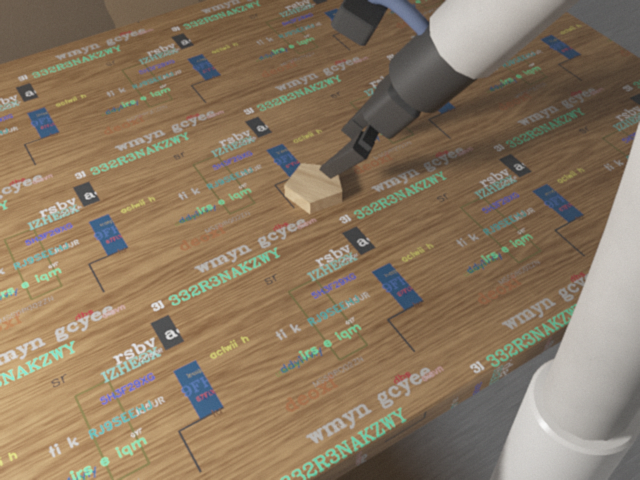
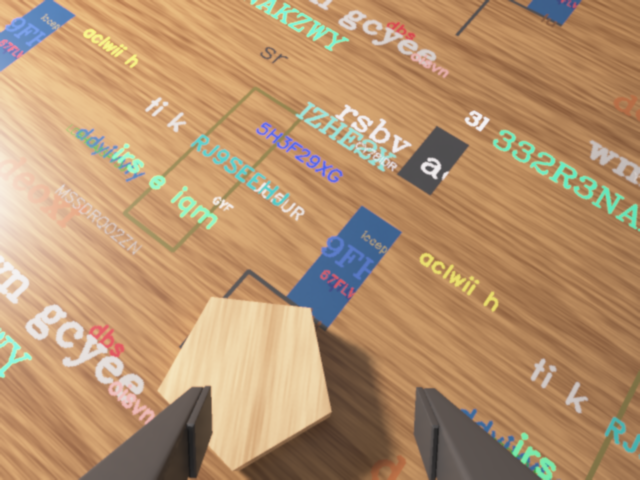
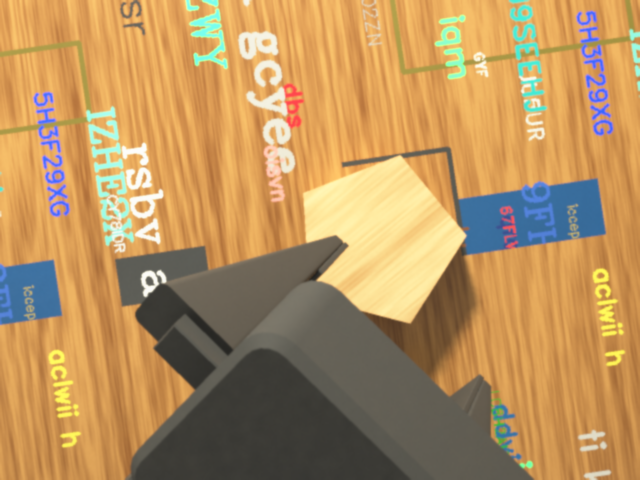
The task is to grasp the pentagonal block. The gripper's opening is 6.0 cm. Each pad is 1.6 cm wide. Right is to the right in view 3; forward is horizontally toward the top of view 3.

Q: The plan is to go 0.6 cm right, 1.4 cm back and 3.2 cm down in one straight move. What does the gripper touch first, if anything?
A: The pentagonal block
